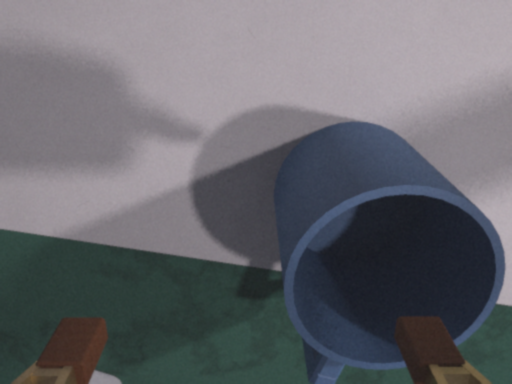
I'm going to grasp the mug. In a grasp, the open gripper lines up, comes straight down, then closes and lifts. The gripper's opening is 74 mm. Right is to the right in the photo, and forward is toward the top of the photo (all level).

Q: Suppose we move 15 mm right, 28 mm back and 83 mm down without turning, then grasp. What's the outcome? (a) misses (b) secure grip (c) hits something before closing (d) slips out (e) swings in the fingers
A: b

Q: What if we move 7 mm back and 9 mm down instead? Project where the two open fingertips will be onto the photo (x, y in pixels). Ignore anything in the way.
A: (120, 324) and (382, 323)

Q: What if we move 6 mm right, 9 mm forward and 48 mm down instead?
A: (161, 213) and (373, 213)

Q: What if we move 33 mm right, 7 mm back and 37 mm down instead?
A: (241, 269) and (458, 269)

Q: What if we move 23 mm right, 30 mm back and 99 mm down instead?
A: (223, 239) and (374, 238)

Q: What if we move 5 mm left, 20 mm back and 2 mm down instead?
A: (101, 381) and (367, 380)

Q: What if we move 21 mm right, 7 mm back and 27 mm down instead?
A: (200, 288) and (432, 287)
